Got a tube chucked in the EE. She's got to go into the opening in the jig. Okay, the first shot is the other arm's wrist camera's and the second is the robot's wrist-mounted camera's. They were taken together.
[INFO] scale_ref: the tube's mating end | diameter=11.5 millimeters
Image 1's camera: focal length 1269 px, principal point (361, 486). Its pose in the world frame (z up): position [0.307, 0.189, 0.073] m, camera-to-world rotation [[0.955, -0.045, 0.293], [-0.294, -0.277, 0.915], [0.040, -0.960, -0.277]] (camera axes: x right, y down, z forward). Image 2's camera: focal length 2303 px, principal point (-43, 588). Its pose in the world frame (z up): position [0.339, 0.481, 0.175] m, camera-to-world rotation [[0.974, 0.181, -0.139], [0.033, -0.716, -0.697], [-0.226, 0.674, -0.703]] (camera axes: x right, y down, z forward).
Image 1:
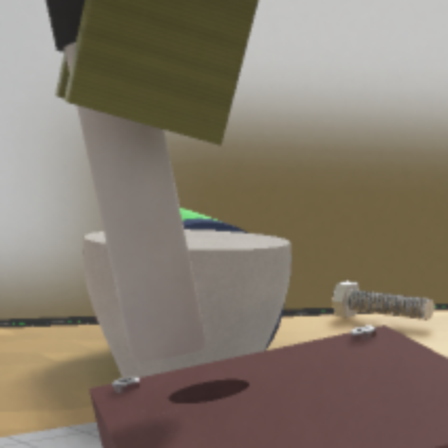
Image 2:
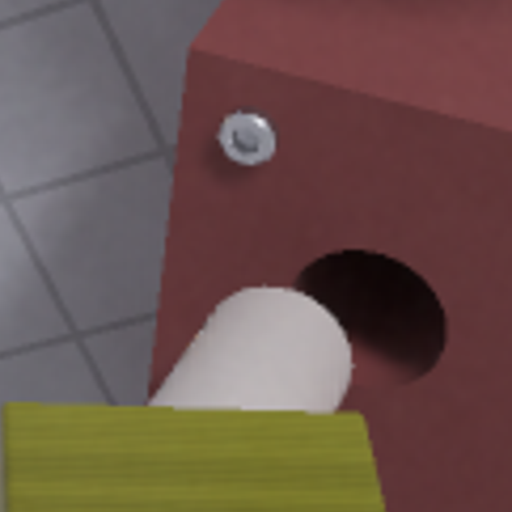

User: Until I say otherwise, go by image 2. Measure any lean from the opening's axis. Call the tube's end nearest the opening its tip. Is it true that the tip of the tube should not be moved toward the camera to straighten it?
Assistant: No
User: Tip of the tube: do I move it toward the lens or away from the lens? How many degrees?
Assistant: Toward the lens, 6.2°
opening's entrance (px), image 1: (208, 391)
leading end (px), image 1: (169, 353)
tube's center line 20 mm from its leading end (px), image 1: (141, 218)
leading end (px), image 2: (280, 350)
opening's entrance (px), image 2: (366, 320)
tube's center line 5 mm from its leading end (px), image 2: (259, 382)
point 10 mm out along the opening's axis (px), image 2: (326, 396)
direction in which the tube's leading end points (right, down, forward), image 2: [0.40, -0.55, 0.74]
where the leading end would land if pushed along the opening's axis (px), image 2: (308, 300)
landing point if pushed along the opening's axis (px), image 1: (178, 397)
